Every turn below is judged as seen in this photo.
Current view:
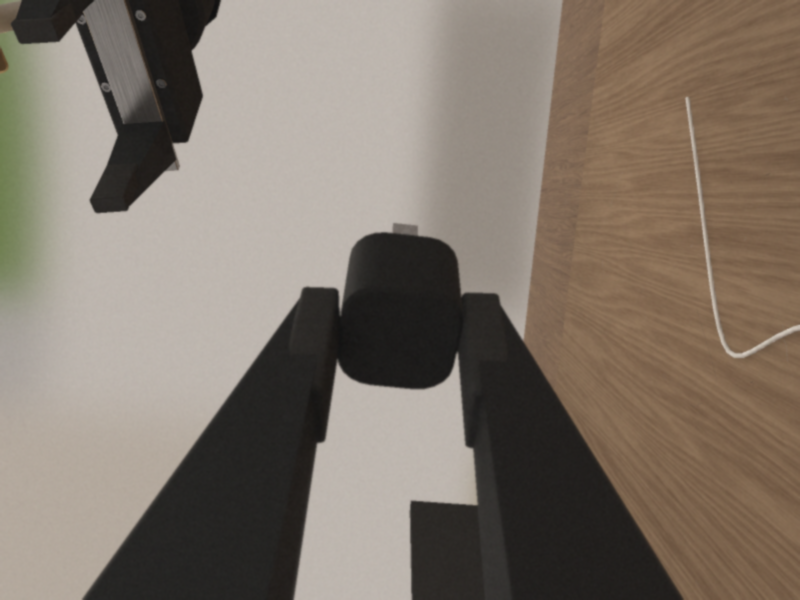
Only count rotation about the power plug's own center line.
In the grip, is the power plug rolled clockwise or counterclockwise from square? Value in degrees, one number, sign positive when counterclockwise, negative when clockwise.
-5.0

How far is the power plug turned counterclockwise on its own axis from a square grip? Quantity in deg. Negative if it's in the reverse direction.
-5.0
